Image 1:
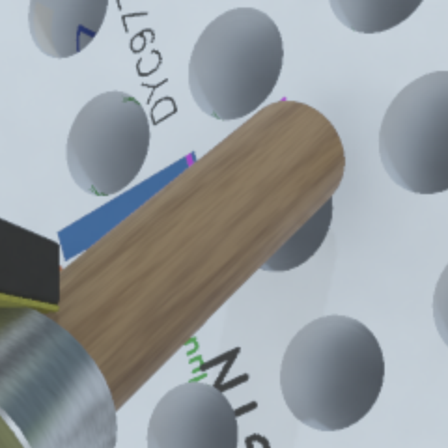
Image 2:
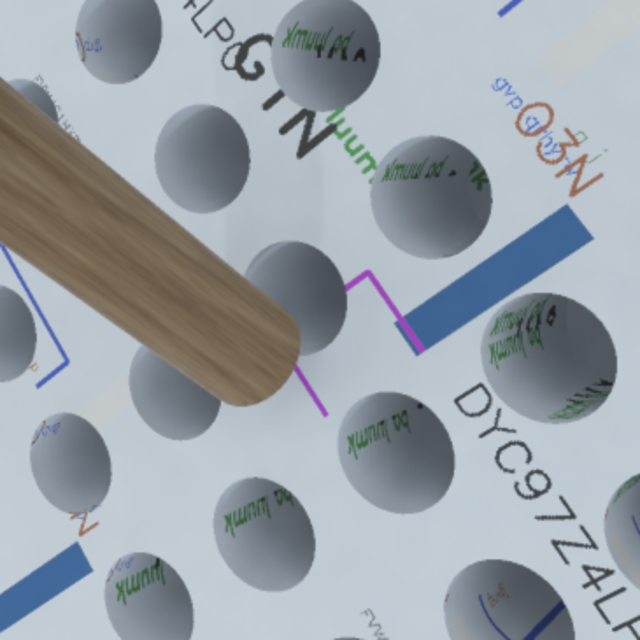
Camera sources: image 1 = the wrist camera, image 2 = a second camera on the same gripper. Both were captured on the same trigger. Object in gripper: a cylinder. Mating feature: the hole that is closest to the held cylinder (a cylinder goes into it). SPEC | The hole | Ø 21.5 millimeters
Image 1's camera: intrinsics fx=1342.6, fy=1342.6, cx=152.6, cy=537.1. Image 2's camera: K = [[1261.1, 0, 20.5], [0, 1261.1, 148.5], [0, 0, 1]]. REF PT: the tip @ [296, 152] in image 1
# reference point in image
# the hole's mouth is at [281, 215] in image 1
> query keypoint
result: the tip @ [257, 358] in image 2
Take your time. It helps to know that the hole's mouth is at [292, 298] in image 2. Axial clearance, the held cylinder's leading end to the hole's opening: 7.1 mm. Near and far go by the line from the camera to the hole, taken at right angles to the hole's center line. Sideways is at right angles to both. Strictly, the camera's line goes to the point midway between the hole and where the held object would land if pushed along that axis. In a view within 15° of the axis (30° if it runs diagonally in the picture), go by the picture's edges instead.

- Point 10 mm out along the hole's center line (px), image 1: [255, 204]
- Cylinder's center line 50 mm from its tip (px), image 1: [169, 266]
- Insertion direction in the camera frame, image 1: [0.57, 0.00, 0.82]
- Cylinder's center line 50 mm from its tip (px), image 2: [86, 227]
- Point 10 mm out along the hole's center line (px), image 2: [267, 304]
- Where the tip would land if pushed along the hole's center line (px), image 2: [275, 353]
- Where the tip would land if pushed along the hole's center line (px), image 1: [314, 161]

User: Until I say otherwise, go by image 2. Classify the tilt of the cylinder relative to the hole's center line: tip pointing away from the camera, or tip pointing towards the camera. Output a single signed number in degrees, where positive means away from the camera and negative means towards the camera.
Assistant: -0.1

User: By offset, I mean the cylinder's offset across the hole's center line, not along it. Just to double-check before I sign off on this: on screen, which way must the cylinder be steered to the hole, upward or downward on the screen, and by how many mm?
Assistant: Upward, 9 mm

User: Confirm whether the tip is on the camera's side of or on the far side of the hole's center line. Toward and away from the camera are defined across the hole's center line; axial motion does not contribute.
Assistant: Far side

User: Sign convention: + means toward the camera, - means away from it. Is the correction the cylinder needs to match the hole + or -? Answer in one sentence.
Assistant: The correction is +.

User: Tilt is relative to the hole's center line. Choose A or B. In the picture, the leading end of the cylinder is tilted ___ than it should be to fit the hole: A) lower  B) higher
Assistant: A

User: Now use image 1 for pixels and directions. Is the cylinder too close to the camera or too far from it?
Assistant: Too close

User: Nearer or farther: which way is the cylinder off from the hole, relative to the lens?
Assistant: Nearer
